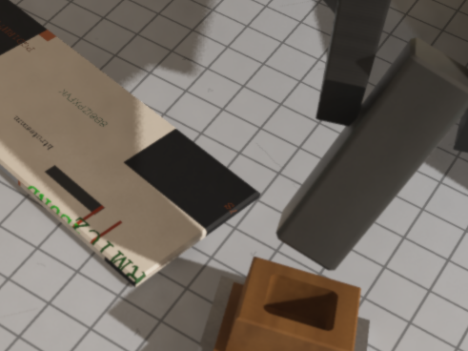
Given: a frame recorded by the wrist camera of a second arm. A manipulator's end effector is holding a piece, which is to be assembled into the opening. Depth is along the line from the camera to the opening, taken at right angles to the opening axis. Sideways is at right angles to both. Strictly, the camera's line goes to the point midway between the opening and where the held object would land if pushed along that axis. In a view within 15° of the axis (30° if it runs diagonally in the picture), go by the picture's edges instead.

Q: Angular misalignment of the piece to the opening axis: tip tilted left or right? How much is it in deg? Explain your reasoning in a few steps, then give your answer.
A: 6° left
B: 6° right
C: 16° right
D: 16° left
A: Tip at (306, 241)
30 mm back along its center line: (413, 104)
If it were straight, that would be at (363, 90)
The difference has a component of 52.6 px right
At about 6.41 px/mm, that's 52.6 / 6.41 = 8.2 mm
Its rear end leans asin(8.2 / 30) = 16° that way, so its tip points left
=> D

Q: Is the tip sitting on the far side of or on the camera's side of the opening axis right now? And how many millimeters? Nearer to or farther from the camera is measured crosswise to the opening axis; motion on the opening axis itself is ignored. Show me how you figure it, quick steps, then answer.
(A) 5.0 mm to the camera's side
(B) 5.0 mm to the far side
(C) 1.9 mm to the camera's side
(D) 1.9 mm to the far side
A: Tip at (306, 241), opening at (301, 301)
Gap along the axis ≈ 9.2 mm
Pushed straight in, it lands at (291, 281)
Its miss has a component of 15.5 px away from the camera
Scale that way ≈ 3.09 px/mm
Offset = 15.5 / 3.09 = 5.0 mm
=> B

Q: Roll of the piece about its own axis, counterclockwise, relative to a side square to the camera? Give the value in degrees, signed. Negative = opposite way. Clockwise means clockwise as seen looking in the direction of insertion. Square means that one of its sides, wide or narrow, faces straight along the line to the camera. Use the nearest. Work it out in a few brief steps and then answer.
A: Across its tip, its midline runs from (280, 225) to (332, 257)
Square to the camera, that would run from (281, 223) to (332, 260)
So it's rolled about 10° counterclockwise
=> 10
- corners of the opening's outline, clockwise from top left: (271, 272), (338, 292), (333, 332), (262, 311)
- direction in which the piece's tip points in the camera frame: [-0.42, 0.70, 0.58]
